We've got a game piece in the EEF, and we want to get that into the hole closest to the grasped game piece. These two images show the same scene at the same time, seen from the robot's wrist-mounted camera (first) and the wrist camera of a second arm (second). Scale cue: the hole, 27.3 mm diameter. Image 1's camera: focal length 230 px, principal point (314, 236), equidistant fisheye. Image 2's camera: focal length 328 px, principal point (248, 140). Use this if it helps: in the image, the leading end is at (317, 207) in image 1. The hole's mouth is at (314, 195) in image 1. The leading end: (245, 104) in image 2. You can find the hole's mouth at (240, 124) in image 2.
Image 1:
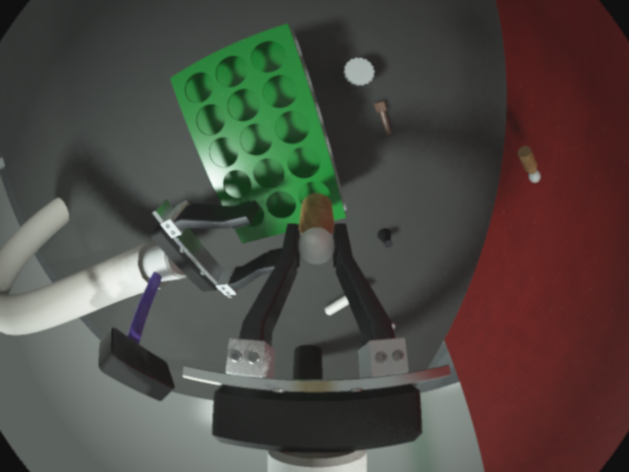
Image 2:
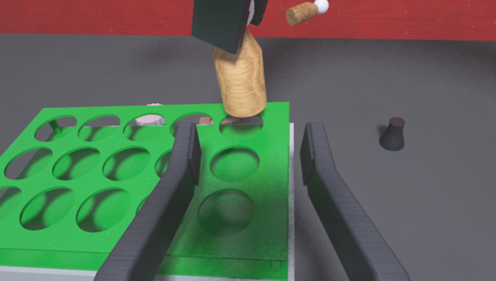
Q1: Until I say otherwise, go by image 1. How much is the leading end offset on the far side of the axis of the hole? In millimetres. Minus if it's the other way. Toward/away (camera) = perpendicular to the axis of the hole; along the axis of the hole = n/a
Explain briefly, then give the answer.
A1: Image 1: leading end at (317, 207), hole at (314, 195)
Image 2: leading end at (245, 104), hole at (240, 124)
Let g be the gap along the axis, d the offset away from image 1's camera, and s the offset to the right in image 1
s ≈ 2.2 mm
In image 1 it looks 9.1 mm out along the axis: 0.39 g + 0.92 d - 0.01 s = 9.1
In image 2 it looks 11.4 mm out along the axis: 0.77 g - 0.3 d + 0.57 s = 11.4
Solving: g = 14.6 mm, d = 3.7 mm
So: 3.7

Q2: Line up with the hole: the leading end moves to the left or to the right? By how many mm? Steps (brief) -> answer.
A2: Leading end at (317, 207), hole at (314, 195)
Gap along the axis ≈ 14.7 mm
Pushed straight in, it lands at (316, 199)
Its miss has a component of 2.5 px to the right
Scale that way ≈ 1.15 px/mm
Offset = 2.5 / 1.15 = 2.2 mm
So: 2.2 mm left

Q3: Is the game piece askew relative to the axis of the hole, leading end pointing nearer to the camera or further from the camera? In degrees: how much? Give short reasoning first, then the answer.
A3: Leading end at (317, 207)
50 mm back along its center line: (316, 240)
If it were straight, that would be at (317, 241)
The difference has a component of 0.6 px nearer to the camera
At about 1.31 px/mm, that's 0.6 / 1.31 = 0.5 mm
Its rear end leans asin(0.5 / 50) = 1° that way, so its leading end points further from the camera
So: 1° further

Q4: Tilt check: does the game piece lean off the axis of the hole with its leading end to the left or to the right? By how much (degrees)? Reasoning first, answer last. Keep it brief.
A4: Leading end at (317, 207)
50 mm back along its center line: (316, 240)
If it were straight, that would be at (317, 241)
The difference has a component of 1.1 px to the left
At about 1.58 px/mm, that's 1.1 / 1.58 = 0.7 mm
Its rear end leans asin(0.7 / 50) = 1° that way, so its leading end points to the right
So: 1° right
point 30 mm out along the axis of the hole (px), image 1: (314, 211)
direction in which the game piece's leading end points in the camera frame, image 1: [0.01, -0.53, 0.85]
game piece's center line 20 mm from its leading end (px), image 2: (240, 74)
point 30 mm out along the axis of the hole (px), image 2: (234, 82)
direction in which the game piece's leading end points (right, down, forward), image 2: [0.12, 0.72, 0.69]
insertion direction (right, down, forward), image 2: [0.11, 0.73, 0.68]
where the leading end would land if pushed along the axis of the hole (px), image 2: (248, 123)

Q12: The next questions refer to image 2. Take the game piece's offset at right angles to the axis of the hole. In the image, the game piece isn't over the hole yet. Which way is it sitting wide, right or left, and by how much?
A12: Right, 4.3 mm

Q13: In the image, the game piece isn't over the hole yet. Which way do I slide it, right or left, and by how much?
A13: Left, 4.3 mm
